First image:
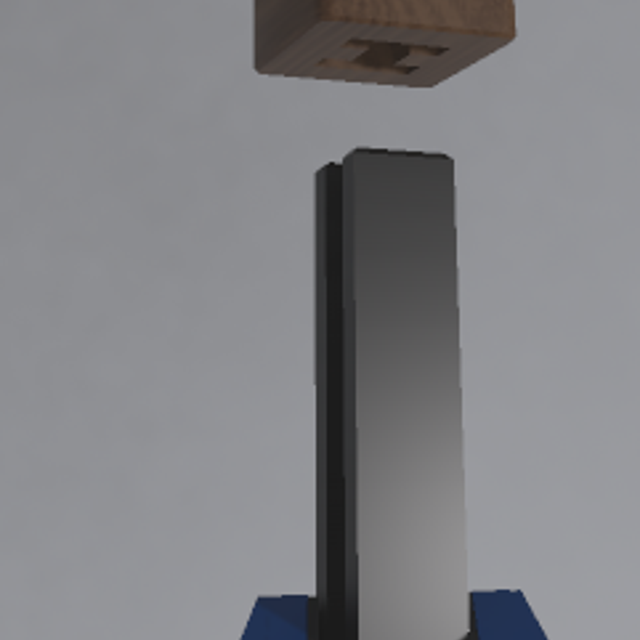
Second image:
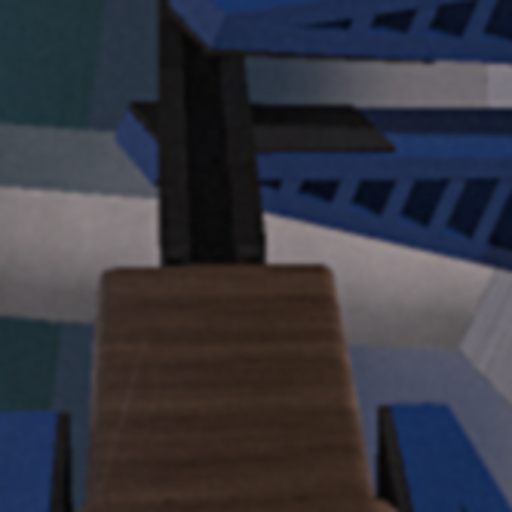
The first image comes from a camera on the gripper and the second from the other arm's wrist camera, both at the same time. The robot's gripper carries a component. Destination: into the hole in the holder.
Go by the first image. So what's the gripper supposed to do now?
It's lined up and straight, so guide it straight in.
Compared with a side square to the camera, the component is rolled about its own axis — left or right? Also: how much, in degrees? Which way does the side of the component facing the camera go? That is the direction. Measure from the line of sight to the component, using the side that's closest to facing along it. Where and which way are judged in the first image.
23 degrees right
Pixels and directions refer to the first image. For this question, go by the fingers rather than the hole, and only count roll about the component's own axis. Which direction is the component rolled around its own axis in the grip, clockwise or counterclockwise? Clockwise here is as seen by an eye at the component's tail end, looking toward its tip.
Clockwise
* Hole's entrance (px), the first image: (380, 57)
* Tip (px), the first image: (383, 159)
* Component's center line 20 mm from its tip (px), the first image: (386, 382)
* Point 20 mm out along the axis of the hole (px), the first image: (385, 269)
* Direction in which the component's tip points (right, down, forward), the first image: [-0.01, -0.95, 0.32]
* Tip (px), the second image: (213, 298)
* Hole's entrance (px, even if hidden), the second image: (216, 366)
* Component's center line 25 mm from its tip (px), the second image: (205, 161)
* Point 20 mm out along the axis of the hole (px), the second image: (209, 237)
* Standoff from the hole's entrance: 9.9 mm
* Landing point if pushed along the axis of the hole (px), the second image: (217, 367)
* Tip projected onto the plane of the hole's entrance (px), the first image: (380, 57)
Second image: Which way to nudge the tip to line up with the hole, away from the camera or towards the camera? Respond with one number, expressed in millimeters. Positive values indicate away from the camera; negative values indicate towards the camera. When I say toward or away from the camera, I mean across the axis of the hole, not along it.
-0.1
